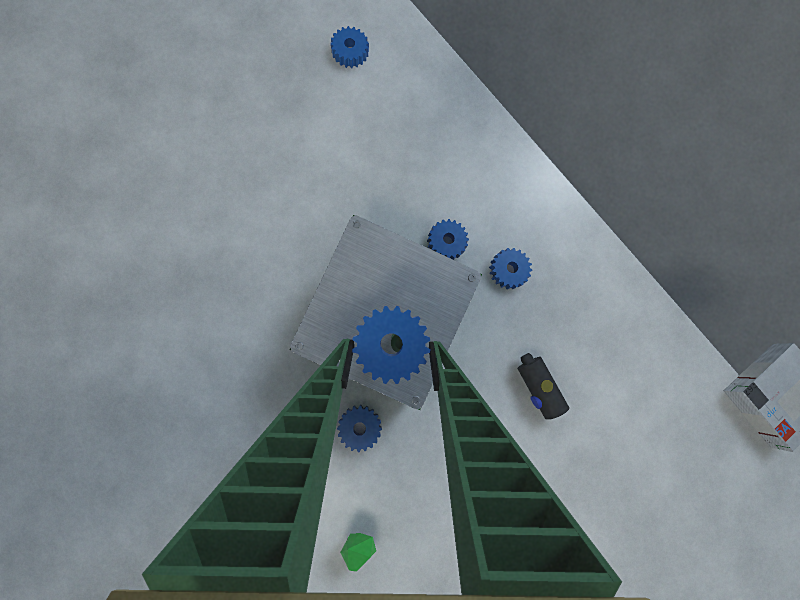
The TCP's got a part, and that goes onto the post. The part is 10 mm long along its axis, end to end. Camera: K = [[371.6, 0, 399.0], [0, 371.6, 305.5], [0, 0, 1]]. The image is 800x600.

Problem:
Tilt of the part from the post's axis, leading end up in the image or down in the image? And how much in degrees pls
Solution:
0 deg
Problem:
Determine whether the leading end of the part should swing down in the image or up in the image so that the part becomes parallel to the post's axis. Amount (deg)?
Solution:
0 deg
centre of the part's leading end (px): (391, 343)
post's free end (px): (401, 343)
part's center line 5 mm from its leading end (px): (391, 344)
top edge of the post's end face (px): (401, 337)
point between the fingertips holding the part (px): (391, 344)
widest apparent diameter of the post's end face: 12 px
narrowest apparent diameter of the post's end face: 12 px
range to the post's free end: 17.1 cm
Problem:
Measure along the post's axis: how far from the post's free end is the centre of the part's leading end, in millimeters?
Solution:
Can't tell exactly when looking along the axis: about 0 to 5 mm. A side view would settle it.
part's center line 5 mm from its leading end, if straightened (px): (391, 344)
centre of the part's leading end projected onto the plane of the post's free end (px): (391, 343)
